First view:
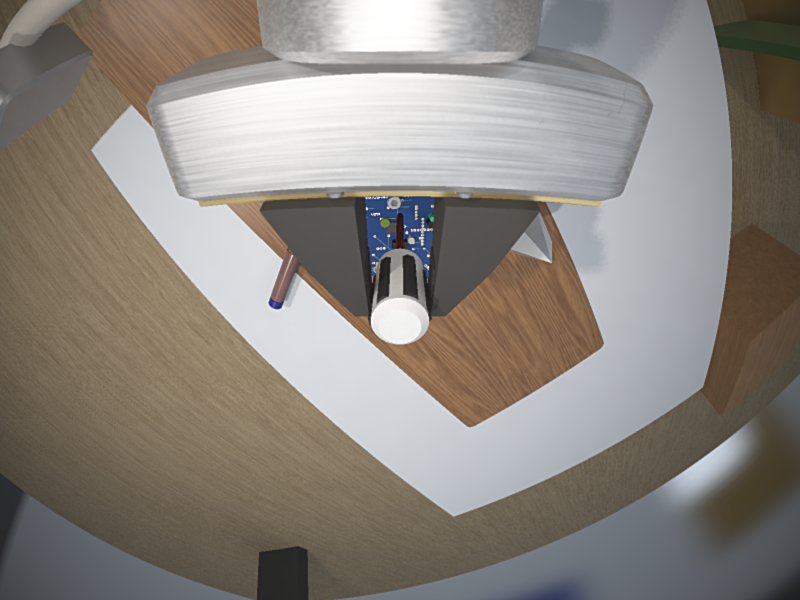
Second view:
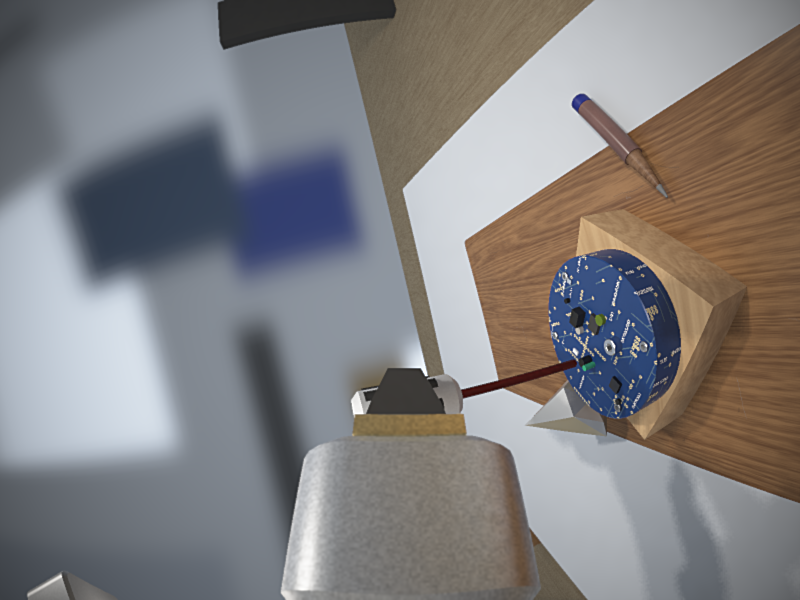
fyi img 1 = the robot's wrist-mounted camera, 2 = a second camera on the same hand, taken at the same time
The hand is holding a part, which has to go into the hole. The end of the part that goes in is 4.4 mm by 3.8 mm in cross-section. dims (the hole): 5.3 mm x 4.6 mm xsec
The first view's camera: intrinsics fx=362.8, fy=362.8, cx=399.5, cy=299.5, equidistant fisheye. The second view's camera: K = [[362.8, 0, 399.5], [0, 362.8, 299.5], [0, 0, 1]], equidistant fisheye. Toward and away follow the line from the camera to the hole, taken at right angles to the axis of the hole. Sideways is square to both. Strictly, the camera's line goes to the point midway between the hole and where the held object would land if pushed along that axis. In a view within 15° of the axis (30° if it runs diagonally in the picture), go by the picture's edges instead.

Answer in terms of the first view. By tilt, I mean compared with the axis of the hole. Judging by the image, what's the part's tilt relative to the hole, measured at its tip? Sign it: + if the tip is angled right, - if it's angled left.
7°
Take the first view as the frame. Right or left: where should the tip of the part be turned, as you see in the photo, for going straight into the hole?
left
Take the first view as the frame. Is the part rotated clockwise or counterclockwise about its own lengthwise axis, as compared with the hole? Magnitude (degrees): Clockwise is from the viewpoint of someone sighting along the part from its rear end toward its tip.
Unclear from this view: somewhere between 6° clockwise and 33° counterclockwise. A closer look or another angle would help.
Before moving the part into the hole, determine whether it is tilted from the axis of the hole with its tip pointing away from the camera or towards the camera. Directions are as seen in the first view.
Away
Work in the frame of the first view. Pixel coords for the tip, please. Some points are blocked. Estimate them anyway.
(399, 215)
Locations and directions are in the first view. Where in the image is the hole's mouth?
(394, 203)
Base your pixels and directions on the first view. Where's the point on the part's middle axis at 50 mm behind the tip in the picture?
(399, 249)
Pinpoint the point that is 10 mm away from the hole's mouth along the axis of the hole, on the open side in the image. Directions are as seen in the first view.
(396, 207)
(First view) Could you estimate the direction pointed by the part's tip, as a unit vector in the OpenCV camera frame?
[0.00, -0.55, 0.83]
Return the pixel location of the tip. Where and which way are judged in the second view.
(575, 362)
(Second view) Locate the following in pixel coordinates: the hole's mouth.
(609, 347)
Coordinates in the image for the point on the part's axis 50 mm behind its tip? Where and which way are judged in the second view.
(492, 386)
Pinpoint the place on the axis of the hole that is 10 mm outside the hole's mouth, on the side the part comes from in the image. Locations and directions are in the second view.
(595, 353)
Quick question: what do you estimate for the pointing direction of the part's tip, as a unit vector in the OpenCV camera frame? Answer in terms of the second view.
[0.96, -0.14, 0.22]
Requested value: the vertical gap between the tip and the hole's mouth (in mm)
25 mm
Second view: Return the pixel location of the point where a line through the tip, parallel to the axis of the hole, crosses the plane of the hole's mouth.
(608, 348)
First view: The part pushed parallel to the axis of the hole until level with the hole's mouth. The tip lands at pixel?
(395, 203)
